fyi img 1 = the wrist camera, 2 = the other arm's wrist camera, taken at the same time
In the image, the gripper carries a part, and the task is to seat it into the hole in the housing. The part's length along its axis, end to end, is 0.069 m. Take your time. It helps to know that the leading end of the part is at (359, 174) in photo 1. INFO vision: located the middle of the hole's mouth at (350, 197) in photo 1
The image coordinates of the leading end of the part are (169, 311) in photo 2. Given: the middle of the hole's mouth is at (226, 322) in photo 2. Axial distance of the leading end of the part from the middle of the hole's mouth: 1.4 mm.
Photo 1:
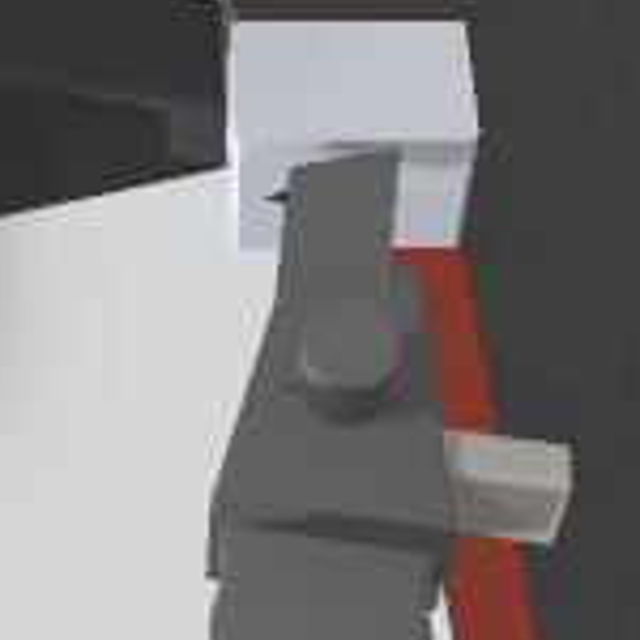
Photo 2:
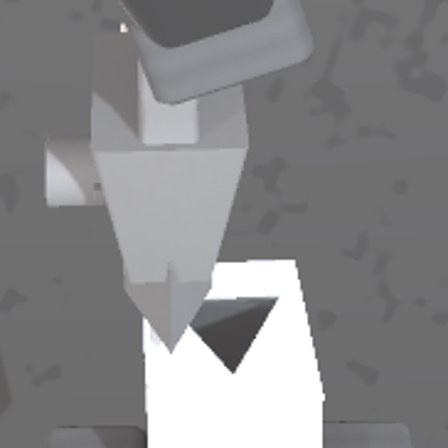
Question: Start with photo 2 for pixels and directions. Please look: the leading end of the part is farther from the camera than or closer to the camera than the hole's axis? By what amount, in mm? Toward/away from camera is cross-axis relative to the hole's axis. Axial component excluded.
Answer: 0.2 mm closer

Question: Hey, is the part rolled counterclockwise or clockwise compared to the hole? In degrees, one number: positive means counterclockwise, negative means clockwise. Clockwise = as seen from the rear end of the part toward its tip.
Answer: -1.1

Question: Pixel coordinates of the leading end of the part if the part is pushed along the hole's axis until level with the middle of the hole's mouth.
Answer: (169, 324)

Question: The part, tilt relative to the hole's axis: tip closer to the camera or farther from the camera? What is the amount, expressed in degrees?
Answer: 8.4° farther

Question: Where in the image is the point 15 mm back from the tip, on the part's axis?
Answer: (168, 184)

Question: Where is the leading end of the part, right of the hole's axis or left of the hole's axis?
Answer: Left

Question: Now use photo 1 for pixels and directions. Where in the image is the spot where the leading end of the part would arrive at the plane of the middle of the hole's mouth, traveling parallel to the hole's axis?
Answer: (357, 156)

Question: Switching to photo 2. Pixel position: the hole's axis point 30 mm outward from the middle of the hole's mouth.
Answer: (228, 20)

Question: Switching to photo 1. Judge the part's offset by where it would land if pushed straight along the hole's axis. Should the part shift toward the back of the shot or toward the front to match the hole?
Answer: Toward the back

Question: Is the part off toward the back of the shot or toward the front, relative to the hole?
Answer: Toward the front
